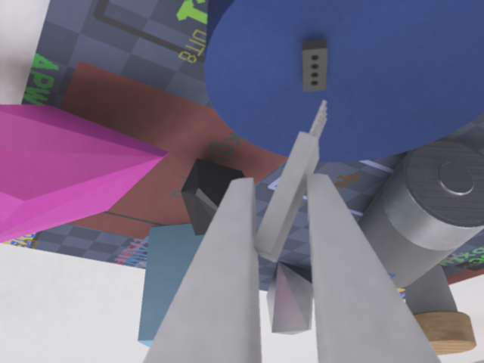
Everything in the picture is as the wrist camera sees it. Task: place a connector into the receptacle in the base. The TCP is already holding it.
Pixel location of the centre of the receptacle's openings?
(314, 71)
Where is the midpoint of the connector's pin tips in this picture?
(324, 110)
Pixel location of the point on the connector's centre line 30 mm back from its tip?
(265, 252)
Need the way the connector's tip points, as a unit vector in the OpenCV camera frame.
[0.40, -0.89, 0.21]
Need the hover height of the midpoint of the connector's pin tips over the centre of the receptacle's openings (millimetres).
11.7 mm
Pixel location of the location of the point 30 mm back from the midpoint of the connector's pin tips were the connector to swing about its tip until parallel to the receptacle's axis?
(340, 255)
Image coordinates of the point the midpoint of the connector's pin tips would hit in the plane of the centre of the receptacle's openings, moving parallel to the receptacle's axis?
(319, 66)
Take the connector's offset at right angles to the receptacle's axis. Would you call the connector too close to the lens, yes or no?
Yes
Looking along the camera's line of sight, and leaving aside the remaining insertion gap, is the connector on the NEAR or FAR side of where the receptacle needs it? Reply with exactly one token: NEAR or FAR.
NEAR
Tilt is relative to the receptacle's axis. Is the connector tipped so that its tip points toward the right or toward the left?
Its tip points toward the right.
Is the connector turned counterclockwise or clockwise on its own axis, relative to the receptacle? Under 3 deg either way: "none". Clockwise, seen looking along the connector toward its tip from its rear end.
none
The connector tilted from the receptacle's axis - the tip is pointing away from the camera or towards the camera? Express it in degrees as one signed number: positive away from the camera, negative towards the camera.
-12
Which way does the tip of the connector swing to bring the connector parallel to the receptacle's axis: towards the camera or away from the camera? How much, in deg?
away, 12 deg
